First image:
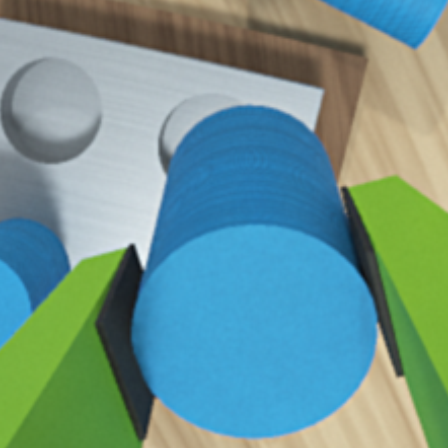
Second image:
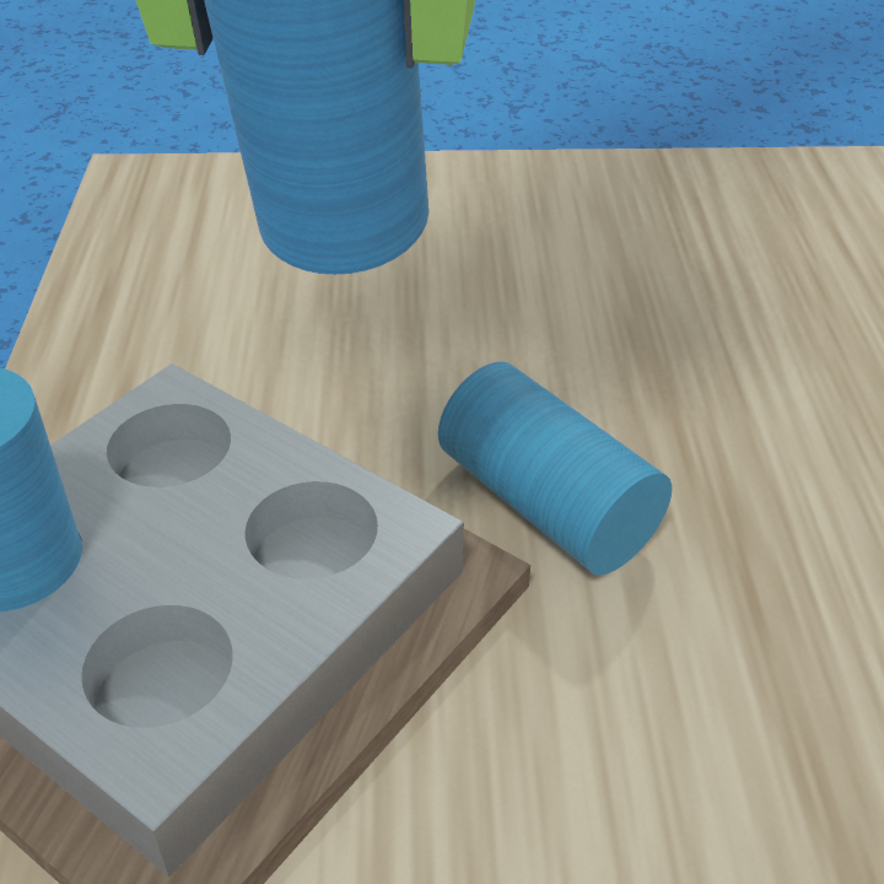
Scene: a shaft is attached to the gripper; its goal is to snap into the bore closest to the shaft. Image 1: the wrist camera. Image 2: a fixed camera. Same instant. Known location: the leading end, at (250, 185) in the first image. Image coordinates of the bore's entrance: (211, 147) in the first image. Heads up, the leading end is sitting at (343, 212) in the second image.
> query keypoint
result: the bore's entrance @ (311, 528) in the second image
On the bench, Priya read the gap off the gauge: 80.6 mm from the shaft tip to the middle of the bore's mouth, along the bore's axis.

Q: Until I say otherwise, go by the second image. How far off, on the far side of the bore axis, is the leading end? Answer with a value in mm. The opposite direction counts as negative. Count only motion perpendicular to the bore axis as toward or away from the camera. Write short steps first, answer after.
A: Leading end at (343, 212), bore at (311, 528)
Gap along the axis ≈ 80.6 mm
Pushed straight in, it lands at (363, 539)
Its miss has a component of 16.5 px toward the camera
Scale that way ≈ 3.4 px/mm
Offset = 16.5 / 3.4 = 4.9 mm
Final answer: -4.9
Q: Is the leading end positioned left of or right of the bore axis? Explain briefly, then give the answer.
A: Leading end at (343, 212), bore at (311, 528)
Gap along the axis ≈ 80.6 mm
Pushed straight in, it lands at (363, 539)
Its miss has a component of 51.1 px right
Scale that way ≈ 4.64 px/mm
Offset = 51.1 / 4.64 = 11.0 mm
Final answer: right
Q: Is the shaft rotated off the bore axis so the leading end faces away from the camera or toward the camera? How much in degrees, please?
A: away, 11 deg
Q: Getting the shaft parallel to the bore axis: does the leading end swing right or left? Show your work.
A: Leading end at (343, 212)
30 mm back along its center line: (319, 56)
If it were straight, that would be at (332, 35)
The difference has a component of 15.3 px left
At about 6.86 px/mm, that's 15.3 / 6.86 = 2.2 mm
Its back end leans asin(2.2 / 30) = 4° that way, so its leading end points right
Final answer: left
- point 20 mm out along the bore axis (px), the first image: (206, 155)
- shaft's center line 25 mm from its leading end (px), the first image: (252, 243)
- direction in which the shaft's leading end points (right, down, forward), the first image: [-0.01, -0.38, 0.92]
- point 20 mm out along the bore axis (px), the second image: (304, 461)
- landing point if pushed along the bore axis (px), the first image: (257, 141)
